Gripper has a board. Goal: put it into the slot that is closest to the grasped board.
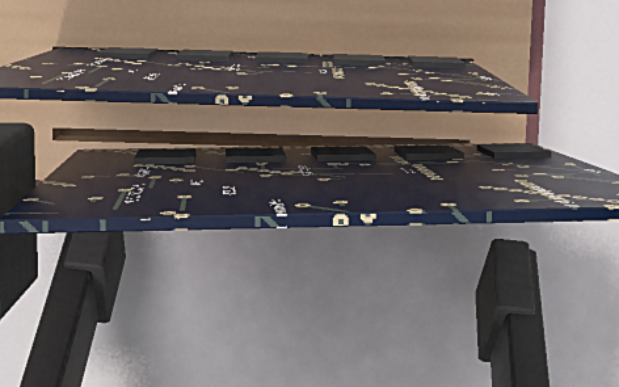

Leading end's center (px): (309, 150)
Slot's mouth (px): (261, 140)
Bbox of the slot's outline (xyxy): [57, 127, 465, 152]
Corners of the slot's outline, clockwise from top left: (57, 127), (465, 139), (464, 152), (57, 140)
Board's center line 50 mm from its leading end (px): (346, 197)
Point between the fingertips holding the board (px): (347, 202)
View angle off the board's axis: 8.7°
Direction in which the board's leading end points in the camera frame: [-0.10, -0.04, 0.99]

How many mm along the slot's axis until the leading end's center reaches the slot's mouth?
Hard to tell when looking along the axis: about 11 to 32 mm. A look from the side would settle it.
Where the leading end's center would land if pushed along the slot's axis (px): (310, 133)
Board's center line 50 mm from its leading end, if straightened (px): (307, 222)

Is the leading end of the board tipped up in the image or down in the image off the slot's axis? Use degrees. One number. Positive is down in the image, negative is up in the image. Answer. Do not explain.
3.6

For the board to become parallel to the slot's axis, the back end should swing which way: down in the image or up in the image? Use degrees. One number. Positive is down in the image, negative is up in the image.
3.6

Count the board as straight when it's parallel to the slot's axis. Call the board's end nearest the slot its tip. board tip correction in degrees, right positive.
5.6

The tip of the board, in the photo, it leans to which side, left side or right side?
left

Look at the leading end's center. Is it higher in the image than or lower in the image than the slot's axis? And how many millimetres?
Higher, 1.3 mm

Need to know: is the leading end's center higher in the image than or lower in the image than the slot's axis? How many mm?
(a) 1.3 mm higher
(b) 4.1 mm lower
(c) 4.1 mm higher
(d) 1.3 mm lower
a

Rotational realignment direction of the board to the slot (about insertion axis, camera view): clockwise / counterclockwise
clockwise

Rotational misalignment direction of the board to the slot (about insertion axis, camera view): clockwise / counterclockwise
counterclockwise
